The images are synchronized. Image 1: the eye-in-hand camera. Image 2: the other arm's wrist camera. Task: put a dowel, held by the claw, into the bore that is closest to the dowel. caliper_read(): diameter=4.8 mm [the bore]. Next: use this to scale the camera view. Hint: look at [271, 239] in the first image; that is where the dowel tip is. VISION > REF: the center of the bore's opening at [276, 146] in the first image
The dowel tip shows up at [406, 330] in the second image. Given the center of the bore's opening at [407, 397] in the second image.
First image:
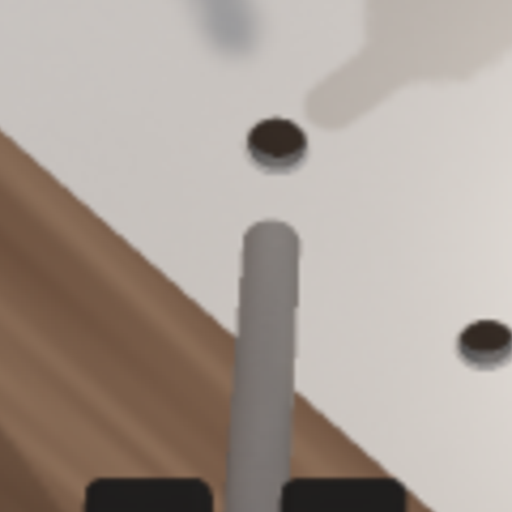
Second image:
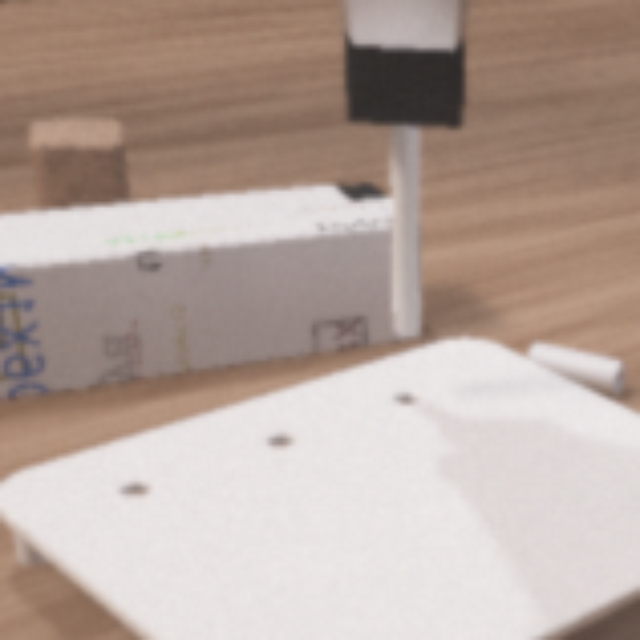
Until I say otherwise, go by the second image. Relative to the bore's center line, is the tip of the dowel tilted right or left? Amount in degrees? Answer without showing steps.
0°
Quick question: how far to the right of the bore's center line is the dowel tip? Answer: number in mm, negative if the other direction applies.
0.1
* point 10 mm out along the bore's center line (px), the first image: [272, 217]
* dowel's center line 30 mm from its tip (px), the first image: [256, 495]
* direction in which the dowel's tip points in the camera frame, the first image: [0.00, -0.66, 0.75]
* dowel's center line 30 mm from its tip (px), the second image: [405, 164]
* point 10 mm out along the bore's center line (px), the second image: [406, 346]
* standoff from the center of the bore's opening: 13.1 mm
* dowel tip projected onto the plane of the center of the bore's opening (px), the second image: [407, 397]
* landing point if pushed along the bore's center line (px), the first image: [277, 145]
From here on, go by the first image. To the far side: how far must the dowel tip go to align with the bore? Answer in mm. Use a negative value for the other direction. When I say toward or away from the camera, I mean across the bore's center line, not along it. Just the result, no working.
0.1
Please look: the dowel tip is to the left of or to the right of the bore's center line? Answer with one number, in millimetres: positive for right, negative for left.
0.0
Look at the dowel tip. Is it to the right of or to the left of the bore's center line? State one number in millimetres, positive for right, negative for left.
0.0
